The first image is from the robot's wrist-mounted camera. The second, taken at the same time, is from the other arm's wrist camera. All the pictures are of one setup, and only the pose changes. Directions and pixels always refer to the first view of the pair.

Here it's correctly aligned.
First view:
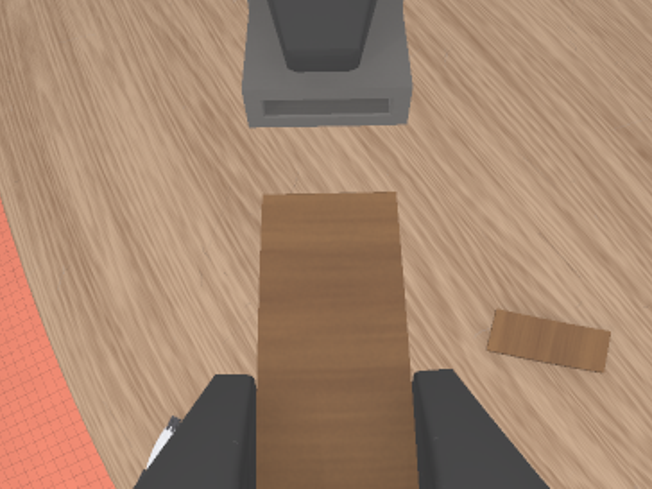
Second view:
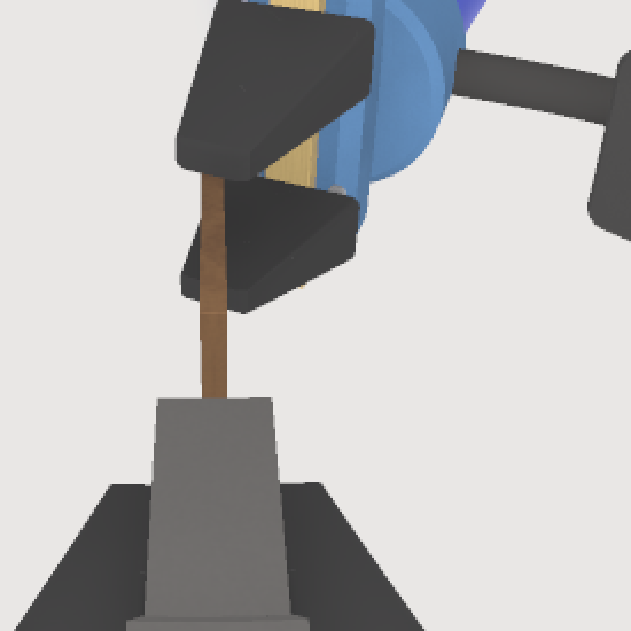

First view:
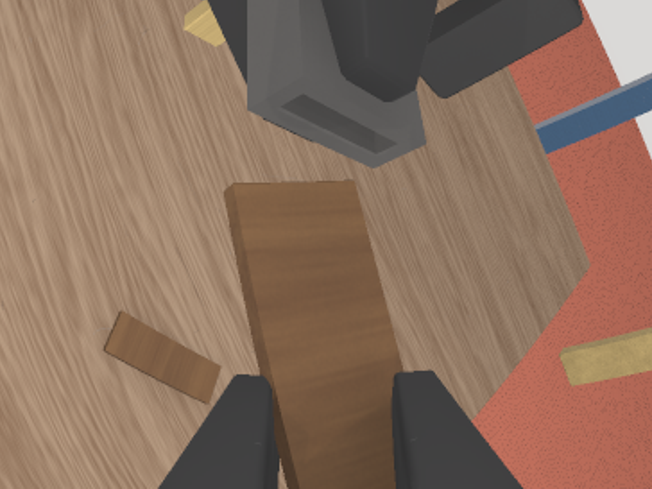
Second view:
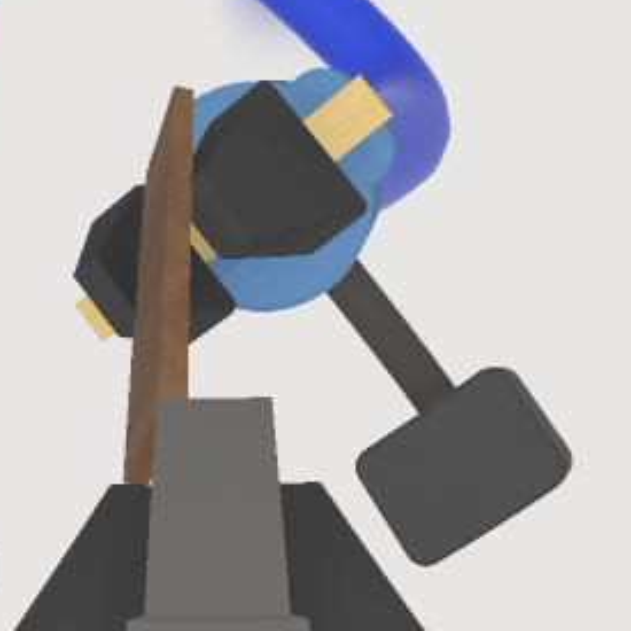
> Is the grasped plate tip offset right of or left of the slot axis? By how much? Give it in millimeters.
left, 10.4 mm

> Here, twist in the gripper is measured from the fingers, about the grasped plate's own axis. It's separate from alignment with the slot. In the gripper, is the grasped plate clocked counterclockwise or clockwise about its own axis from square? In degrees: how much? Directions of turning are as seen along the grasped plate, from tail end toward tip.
clockwise, 33 degrees

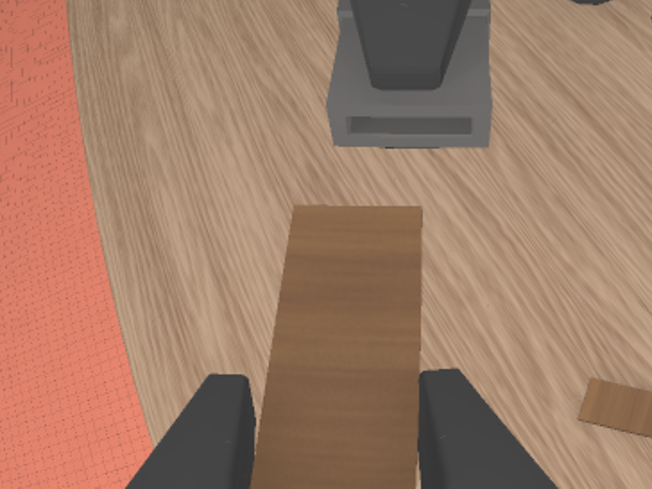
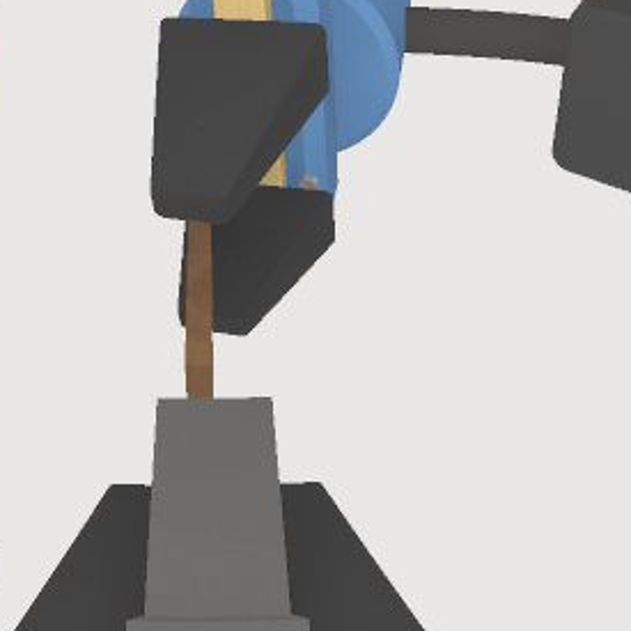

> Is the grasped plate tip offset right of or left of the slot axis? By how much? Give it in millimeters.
left, 9.3 mm

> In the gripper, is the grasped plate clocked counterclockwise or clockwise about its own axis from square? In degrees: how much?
counterclockwise, 6 degrees

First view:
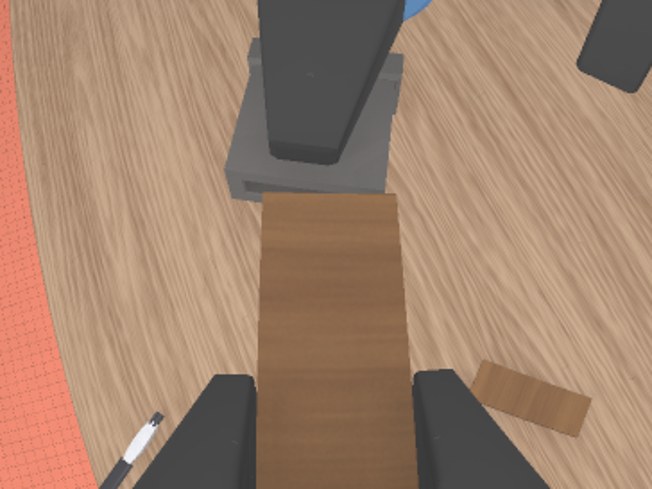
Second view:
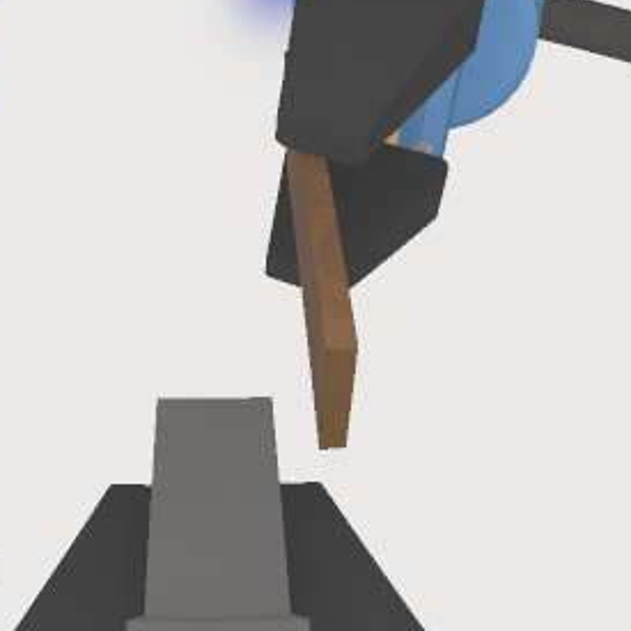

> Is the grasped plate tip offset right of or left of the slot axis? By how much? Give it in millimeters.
right, 5.3 mm

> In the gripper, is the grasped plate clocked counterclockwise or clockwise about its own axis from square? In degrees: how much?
clockwise, 4 degrees

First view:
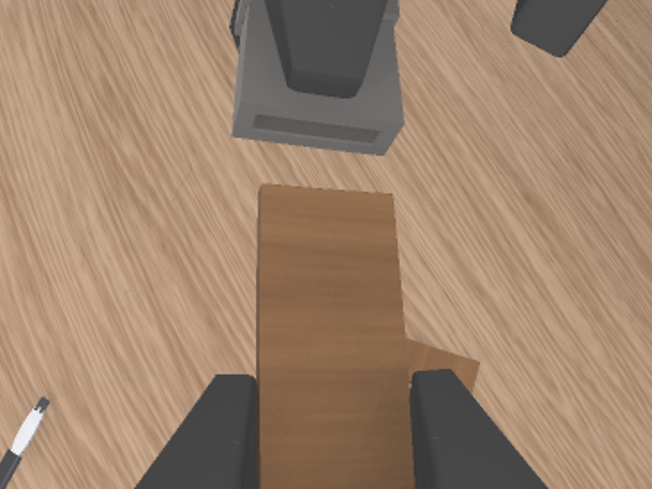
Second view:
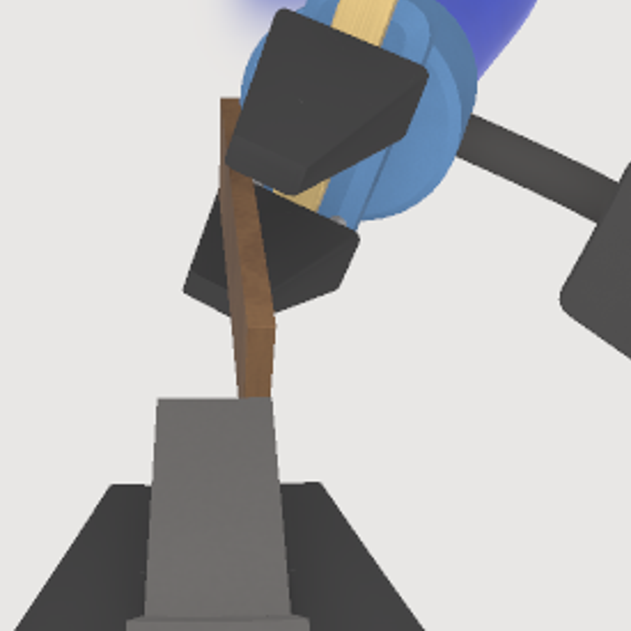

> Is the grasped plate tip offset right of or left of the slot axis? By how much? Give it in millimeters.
right, 1.7 mm

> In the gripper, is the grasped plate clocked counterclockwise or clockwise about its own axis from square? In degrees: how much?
clockwise, 15 degrees

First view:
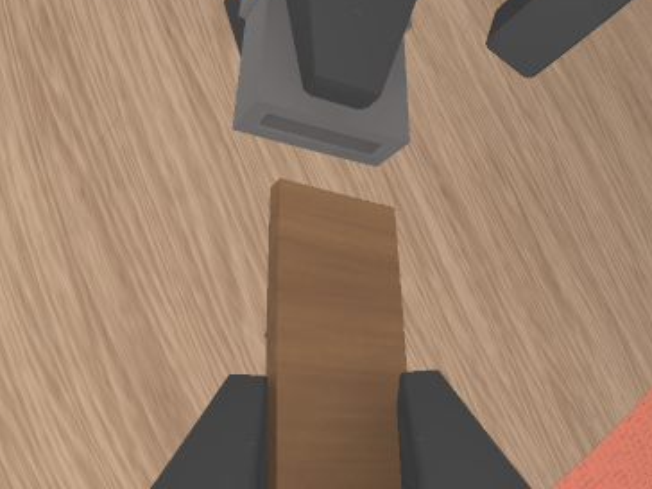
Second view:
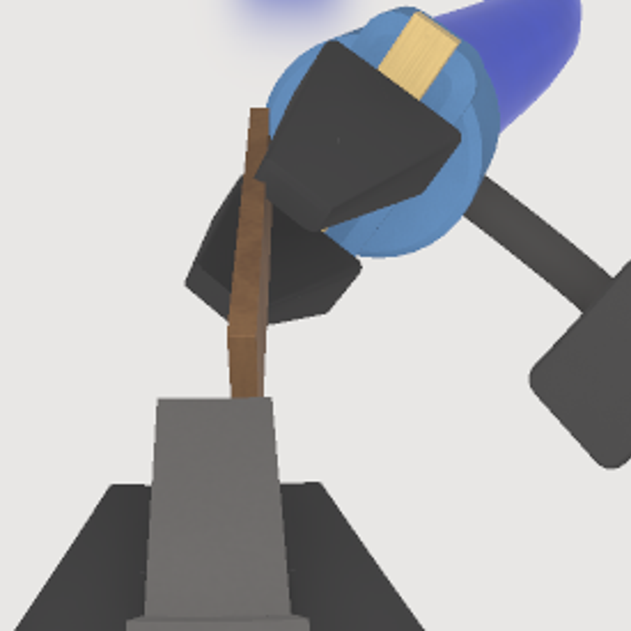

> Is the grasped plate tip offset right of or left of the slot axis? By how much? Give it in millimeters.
right, 2.9 mm

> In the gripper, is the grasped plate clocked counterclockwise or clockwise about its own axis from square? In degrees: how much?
clockwise, 31 degrees
